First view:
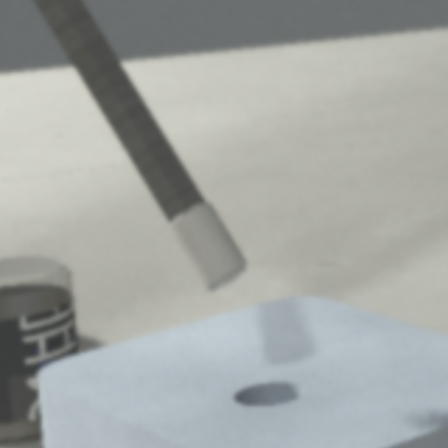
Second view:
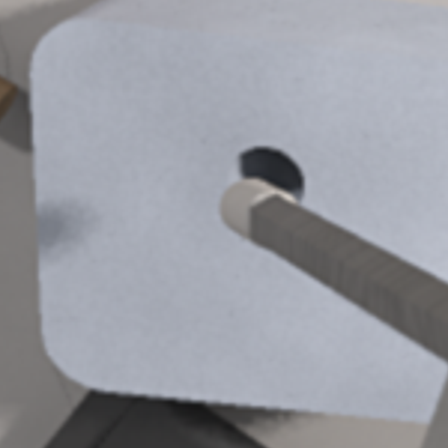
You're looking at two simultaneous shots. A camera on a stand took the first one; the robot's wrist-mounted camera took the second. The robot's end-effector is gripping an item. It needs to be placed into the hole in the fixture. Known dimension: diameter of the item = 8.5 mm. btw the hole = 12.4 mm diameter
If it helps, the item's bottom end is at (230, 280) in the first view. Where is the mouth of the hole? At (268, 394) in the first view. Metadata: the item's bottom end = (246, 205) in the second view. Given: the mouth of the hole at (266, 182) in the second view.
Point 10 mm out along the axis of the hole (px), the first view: (264, 339)
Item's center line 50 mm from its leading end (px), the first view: (85, 44)
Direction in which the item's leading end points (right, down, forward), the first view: [0.54, 0.82, -0.17]
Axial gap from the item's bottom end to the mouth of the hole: 0.0210 m
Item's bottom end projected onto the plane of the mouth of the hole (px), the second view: (285, 160)
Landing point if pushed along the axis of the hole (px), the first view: (239, 396)
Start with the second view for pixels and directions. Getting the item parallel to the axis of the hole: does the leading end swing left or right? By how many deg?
Right, 33°
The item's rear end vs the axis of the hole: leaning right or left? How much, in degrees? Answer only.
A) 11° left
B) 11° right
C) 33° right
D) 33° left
C
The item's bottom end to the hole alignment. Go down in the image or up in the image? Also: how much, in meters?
Down, 0.0038 m
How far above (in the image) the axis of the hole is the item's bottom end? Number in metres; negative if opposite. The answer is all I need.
0.0038
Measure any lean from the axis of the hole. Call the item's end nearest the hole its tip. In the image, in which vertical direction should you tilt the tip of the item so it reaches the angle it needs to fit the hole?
Up
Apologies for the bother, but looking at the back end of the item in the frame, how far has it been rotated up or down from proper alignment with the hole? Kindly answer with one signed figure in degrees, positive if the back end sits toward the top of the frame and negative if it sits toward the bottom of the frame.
+8°
